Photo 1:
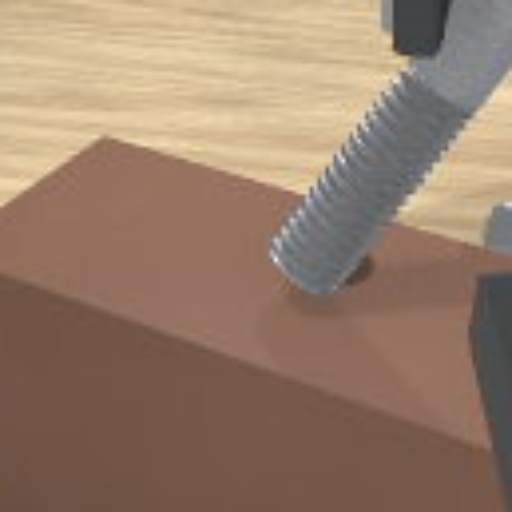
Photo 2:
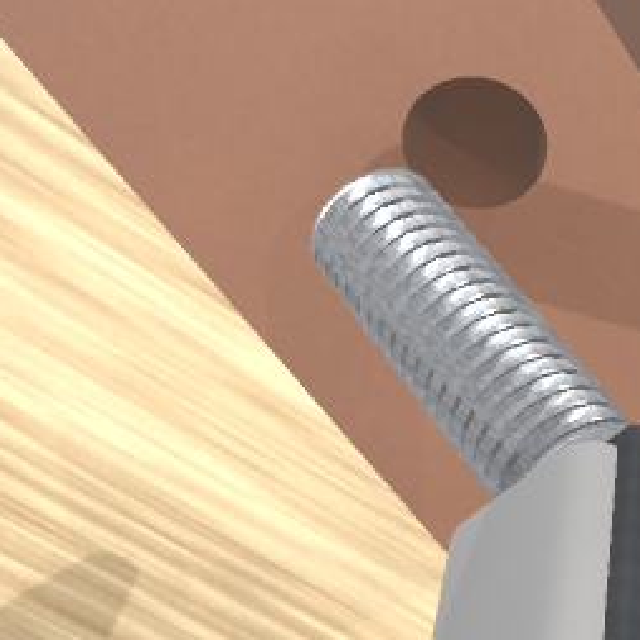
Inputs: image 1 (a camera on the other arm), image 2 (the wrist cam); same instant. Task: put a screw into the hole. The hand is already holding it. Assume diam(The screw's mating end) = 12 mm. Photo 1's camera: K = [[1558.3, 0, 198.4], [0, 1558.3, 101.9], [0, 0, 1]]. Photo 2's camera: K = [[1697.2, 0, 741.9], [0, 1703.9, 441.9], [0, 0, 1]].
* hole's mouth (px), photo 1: (332, 263)
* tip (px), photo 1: (300, 270)
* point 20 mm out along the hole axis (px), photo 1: (337, 143)
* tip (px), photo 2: (372, 223)
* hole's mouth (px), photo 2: (475, 144)
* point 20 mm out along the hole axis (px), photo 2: (461, 260)
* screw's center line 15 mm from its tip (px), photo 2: (458, 331)
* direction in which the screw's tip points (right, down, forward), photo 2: [-0.57, -0.64, 0.52]
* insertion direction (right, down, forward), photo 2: [-0.08, -0.58, 0.81]
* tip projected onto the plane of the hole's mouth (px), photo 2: (377, 199)
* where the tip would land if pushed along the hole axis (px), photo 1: (299, 296)
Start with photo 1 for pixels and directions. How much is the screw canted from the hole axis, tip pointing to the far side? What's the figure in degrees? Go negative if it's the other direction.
-7.2
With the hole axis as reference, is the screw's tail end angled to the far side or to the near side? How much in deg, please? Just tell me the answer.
far side, 7.2 degrees
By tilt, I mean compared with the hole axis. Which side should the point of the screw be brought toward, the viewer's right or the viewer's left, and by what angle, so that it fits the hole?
The viewer's right, 32.9°
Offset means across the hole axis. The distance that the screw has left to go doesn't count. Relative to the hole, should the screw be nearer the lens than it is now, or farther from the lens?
Farther
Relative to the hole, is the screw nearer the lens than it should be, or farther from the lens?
Nearer
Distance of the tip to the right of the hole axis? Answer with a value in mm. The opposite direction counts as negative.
-4.6
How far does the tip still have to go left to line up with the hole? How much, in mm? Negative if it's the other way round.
-4.6
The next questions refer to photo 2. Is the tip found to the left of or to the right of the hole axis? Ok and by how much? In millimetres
left, 7.4 mm
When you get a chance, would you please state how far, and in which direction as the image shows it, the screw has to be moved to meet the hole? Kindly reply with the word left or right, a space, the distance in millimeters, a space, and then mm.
right 7.4 mm
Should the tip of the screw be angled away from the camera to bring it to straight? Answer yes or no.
yes
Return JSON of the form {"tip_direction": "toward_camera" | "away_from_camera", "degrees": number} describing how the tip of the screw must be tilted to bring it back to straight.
{"tip_direction": "away_from_camera", "degrees": 5.9}
